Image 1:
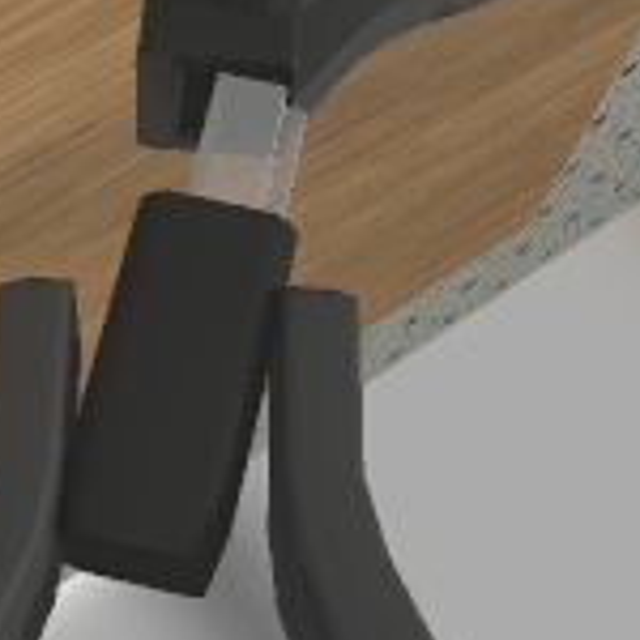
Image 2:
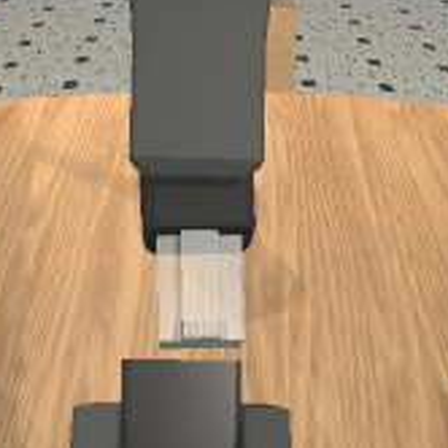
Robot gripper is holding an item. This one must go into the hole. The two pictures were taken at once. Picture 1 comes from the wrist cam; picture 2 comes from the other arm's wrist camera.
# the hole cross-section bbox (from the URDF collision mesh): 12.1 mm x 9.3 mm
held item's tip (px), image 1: [250, 112]
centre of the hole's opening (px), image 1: [212, 108]
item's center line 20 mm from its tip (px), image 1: [205, 286]
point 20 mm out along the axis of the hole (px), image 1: [196, 278]
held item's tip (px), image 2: [201, 344]
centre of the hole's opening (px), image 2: [181, 360]
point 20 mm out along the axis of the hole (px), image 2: [183, 222]
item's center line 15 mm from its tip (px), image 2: [198, 241]
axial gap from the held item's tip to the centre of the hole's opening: 2.1 mm
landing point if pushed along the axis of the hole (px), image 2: [201, 360]
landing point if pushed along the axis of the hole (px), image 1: [251, 95]
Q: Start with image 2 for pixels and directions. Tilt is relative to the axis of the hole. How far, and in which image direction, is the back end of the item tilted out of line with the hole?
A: 2° to the left
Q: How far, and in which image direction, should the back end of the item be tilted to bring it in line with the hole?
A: 2° to the right
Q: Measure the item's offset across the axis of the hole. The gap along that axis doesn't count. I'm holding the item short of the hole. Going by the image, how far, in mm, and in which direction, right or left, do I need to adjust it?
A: 2.7 mm, left
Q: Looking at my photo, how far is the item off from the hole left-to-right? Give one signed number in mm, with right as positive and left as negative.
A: +2.7 mm
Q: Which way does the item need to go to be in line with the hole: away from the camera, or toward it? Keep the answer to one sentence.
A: It needs to go away from the camera.
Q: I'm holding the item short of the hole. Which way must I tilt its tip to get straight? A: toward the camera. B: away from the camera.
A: B
